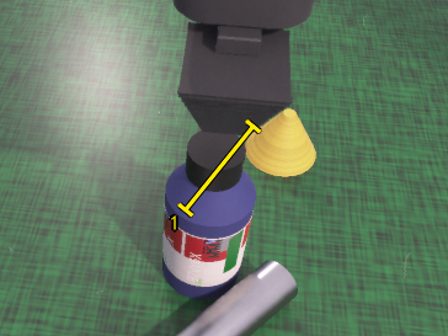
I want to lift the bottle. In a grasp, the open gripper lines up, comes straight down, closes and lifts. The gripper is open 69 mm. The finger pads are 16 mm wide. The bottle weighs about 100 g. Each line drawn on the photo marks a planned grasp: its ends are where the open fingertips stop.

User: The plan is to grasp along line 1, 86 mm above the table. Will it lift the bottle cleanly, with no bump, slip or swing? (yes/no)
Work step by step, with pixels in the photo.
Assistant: Open fingertips: (185, 209) and (253, 126)
Way in: clear.
The fingers overlap it by 16 mm from their tips.
Width at the pads: 28 mm
Once gripped, the pads press on it head-on.
Weight: about 100 g
Center of mass: (206, 222), 1 mm horizontally from the middle of where it's gripped
The pads can hold that.
Answer: yes
